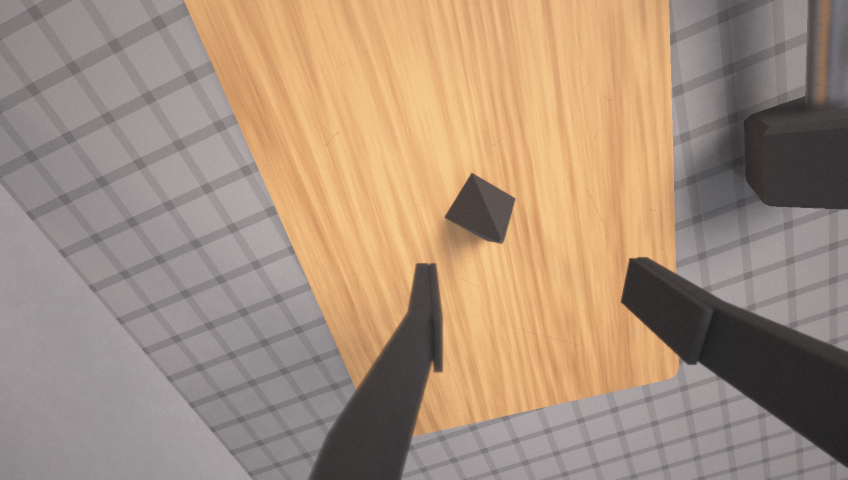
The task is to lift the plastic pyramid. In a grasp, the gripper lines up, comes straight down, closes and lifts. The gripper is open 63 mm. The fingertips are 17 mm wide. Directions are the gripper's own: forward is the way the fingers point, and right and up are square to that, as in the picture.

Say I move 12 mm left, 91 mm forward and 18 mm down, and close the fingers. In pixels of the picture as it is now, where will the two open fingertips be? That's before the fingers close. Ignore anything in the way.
(407, 242) and (513, 239)

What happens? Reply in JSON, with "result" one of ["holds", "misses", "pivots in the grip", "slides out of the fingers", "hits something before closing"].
{"result": "slides out of the fingers"}

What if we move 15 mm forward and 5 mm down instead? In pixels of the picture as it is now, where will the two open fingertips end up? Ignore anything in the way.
(433, 278) and (599, 274)

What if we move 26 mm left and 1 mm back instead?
(358, 289) and (548, 284)
